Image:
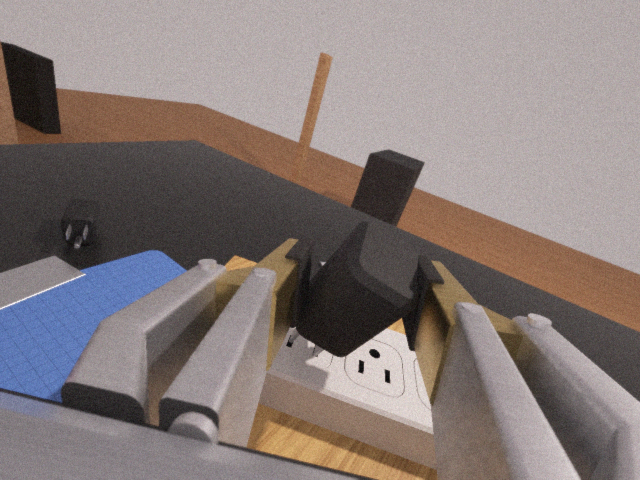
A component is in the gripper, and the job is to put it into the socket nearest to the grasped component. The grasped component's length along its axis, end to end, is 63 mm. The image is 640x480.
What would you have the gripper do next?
Tilt the component's back end 16° left and 14° away from the camera, pivoting on its lower end. Shift the component 0.0014 m away from the camera. Then guide it straight in.

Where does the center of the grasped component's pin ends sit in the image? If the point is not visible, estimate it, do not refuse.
(307, 334)

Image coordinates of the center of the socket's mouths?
(306, 338)

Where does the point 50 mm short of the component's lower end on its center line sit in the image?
(368, 278)

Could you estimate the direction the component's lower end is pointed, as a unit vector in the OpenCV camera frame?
[-0.47, 0.61, 0.63]

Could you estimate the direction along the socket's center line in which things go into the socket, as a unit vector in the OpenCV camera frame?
[-0.27, 0.85, 0.44]

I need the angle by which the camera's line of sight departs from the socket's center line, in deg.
46°

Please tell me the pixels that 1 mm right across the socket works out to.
2.1

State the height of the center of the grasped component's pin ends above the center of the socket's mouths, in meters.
0.0038 m

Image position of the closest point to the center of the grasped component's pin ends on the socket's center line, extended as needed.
(308, 332)

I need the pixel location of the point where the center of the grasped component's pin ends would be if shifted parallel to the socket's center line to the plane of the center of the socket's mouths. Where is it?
(305, 340)

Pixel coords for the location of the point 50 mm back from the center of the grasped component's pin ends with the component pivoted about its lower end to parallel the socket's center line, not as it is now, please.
(339, 244)
